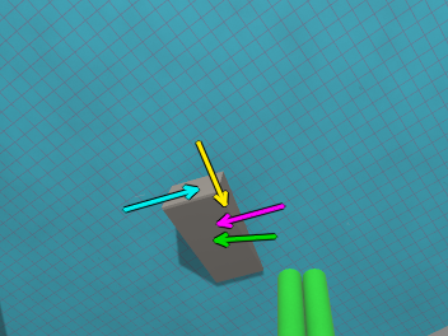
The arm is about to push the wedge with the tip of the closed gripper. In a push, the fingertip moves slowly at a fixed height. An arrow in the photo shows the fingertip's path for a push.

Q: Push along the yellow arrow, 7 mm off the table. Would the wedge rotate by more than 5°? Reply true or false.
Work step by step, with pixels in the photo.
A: The push goes from (198, 142) to (224, 204).
In the photo, it goes mostly down.
The center of mass is at (212, 223).
The push's line passes right of the center of mass.
Pushing down, right of the center of mass, turns it clockwise.
Answer: true
